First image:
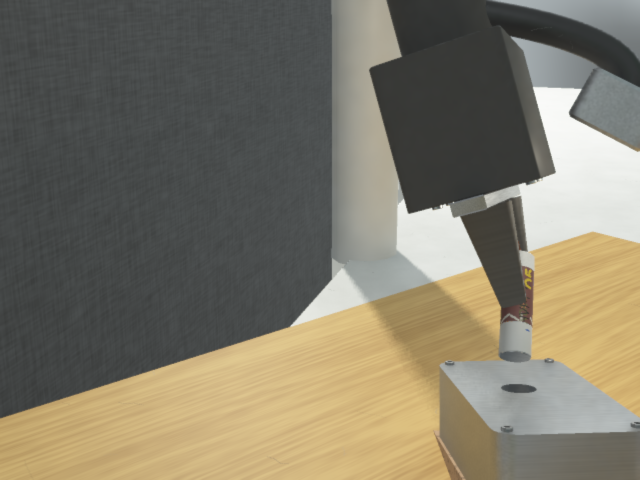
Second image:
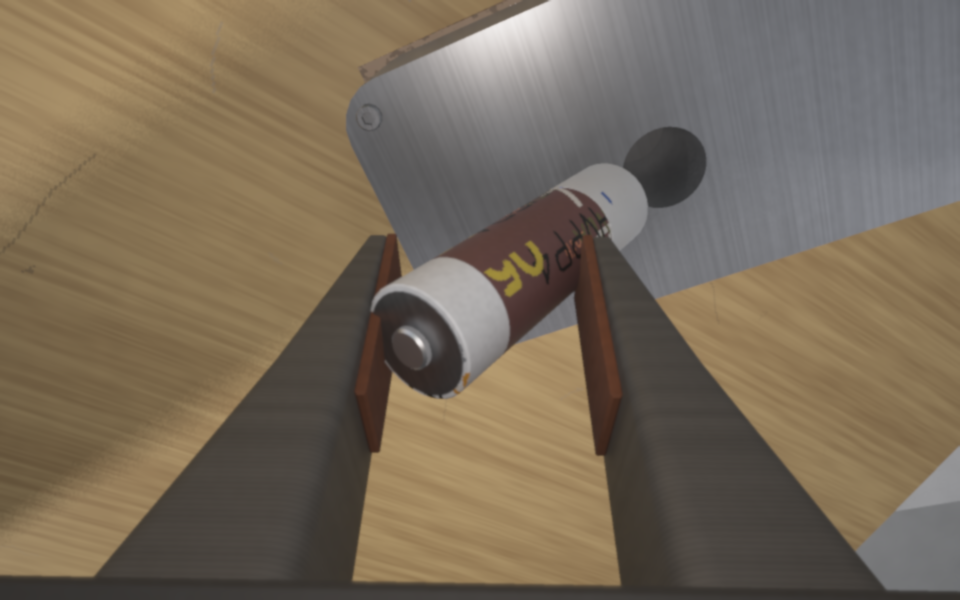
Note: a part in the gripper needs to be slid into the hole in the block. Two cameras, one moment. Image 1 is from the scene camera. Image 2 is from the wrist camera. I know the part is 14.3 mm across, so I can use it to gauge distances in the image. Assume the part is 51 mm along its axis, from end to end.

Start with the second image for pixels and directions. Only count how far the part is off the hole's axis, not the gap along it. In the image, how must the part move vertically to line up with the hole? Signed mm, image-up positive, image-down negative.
+3 mm
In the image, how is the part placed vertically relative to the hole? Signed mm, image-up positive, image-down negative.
-3 mm
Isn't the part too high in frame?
No
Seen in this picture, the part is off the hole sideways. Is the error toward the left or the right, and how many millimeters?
Toward the left, 12 mm
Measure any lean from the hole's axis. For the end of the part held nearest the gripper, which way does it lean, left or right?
left
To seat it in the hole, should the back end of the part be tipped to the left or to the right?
right
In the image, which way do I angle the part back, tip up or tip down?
Tip down
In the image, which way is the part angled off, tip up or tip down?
Tip up
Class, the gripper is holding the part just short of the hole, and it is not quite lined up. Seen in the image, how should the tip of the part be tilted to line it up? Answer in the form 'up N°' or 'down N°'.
down 1.6°
